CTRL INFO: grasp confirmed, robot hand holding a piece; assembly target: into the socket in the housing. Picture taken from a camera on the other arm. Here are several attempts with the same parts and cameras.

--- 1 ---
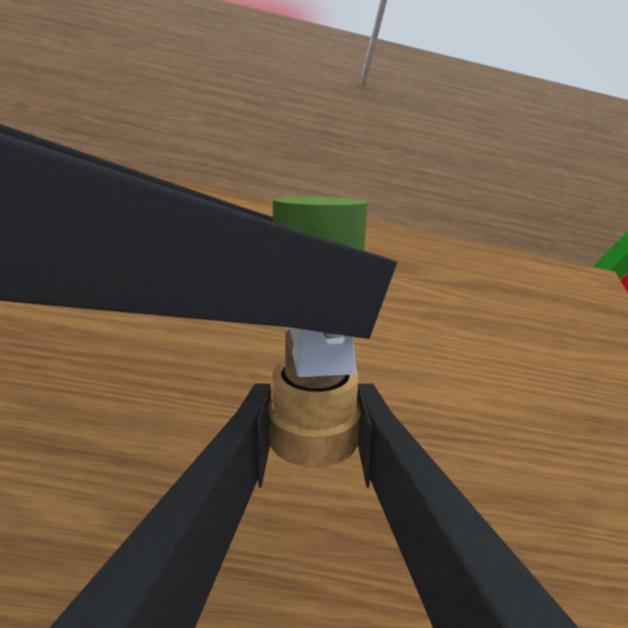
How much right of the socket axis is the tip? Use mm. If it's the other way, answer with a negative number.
0.0

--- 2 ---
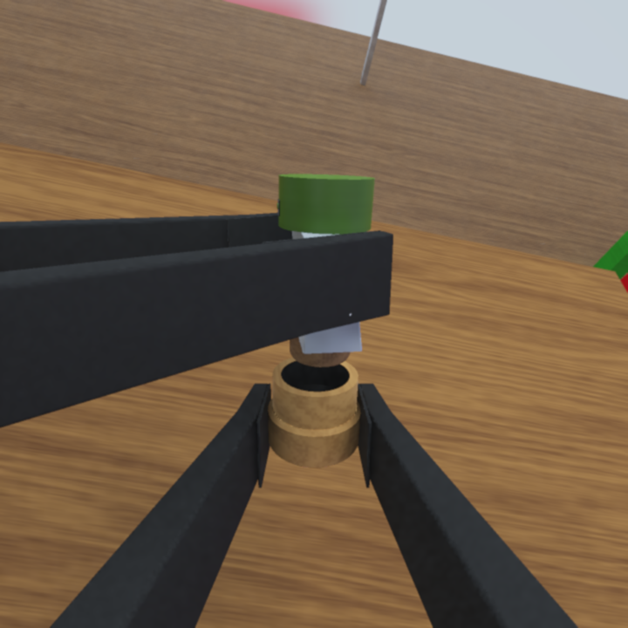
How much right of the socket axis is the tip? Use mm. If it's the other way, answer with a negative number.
1.2

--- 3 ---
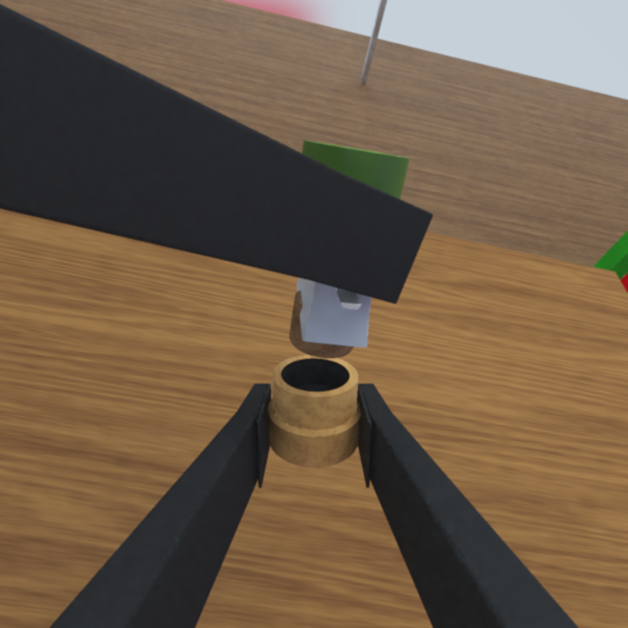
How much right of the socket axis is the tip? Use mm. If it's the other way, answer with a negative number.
1.4

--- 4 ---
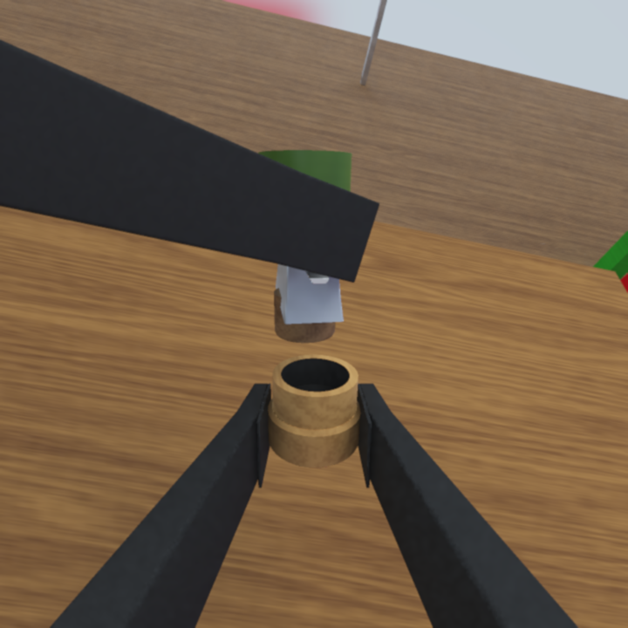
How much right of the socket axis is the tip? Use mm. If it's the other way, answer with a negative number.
-3.5

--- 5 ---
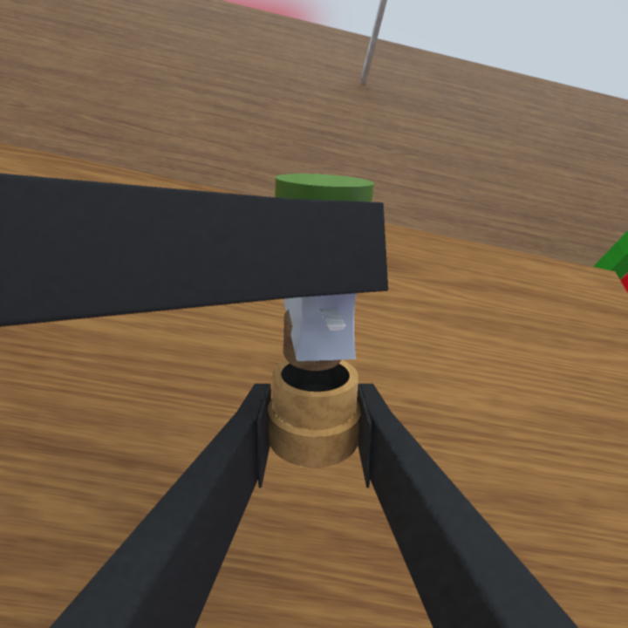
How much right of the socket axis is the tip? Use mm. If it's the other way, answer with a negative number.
-0.8

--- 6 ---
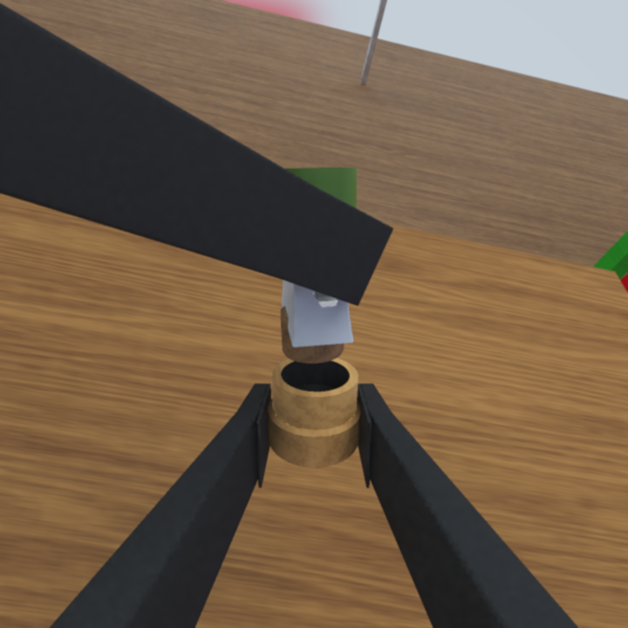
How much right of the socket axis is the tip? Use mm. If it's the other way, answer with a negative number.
-0.8

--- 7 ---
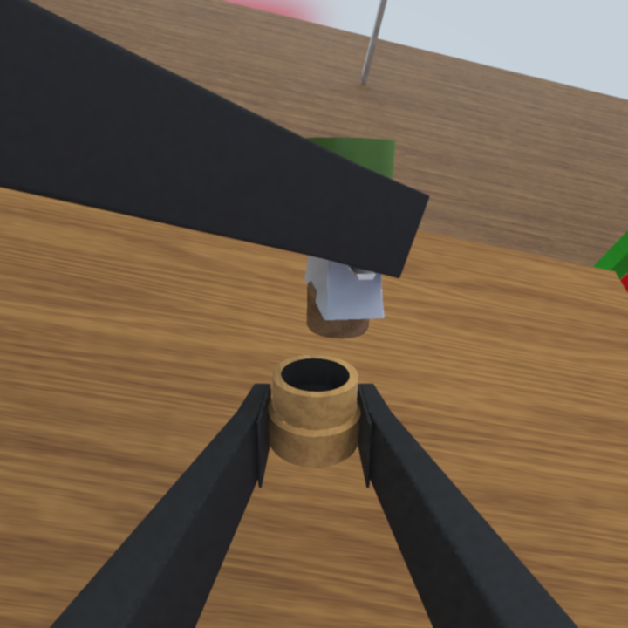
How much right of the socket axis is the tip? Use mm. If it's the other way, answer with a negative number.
6.1

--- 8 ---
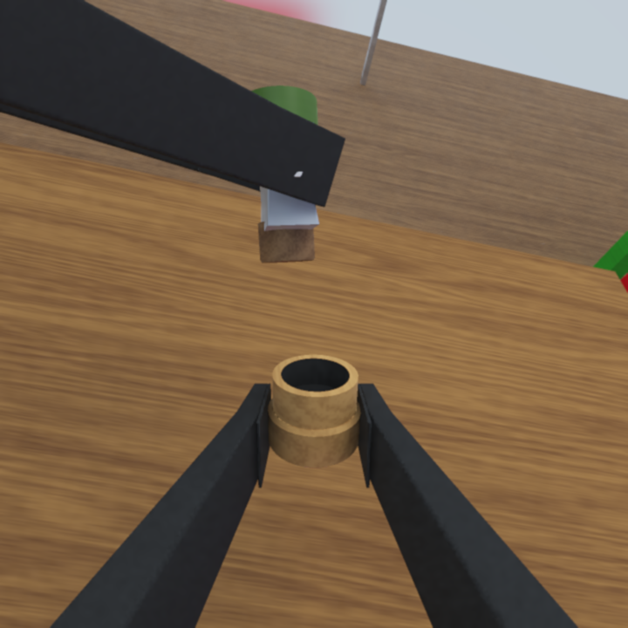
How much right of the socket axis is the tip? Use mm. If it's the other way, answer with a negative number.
-9.3
